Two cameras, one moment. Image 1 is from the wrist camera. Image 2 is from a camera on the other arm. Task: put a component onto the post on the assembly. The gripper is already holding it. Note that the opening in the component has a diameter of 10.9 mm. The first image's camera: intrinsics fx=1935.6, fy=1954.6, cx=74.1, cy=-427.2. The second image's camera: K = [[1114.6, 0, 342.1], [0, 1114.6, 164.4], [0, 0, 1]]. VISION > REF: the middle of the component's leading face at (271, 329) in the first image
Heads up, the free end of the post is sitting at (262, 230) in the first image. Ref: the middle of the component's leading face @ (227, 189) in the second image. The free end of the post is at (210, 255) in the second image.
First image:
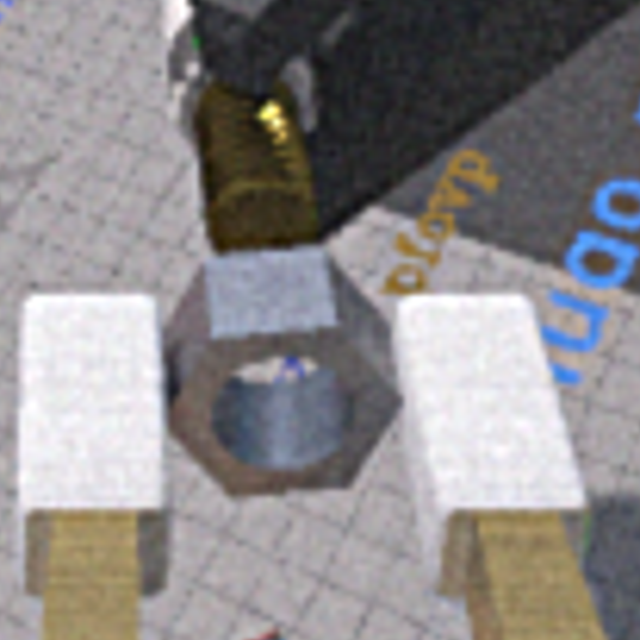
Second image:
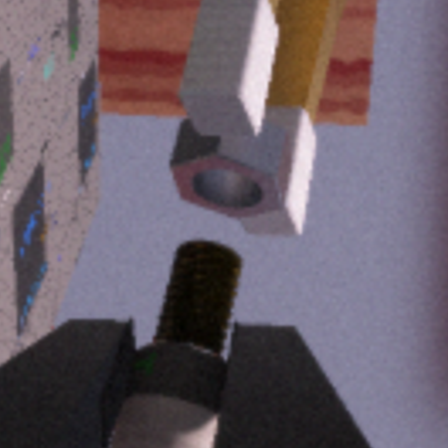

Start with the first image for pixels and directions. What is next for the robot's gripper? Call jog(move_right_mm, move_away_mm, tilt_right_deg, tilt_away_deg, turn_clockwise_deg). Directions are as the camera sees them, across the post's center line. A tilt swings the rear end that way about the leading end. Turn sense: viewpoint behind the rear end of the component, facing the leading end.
jog(0.3, 0.1, 0, 0, 0)
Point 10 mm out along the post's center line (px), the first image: (274, 318)
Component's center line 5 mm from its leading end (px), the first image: (277, 378)
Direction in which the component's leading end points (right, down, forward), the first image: [-0.01, -0.39, 0.92]
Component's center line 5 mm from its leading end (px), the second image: (233, 160)
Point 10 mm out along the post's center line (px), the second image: (224, 195)
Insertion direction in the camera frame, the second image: [-0.15, 0.84, -0.52]
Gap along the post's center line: 11 mm
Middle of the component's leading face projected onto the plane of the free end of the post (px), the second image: (210, 256)
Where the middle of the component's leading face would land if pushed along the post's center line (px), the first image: (258, 230)
